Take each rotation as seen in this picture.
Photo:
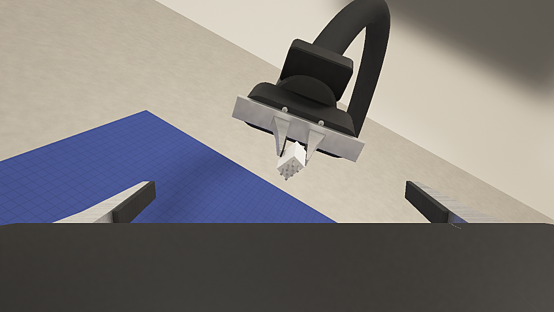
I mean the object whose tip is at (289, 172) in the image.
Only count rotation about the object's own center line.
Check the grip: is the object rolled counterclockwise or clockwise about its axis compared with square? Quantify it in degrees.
30° clockwise
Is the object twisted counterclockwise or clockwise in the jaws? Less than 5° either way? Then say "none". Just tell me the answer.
Clockwise
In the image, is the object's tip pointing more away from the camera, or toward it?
Toward
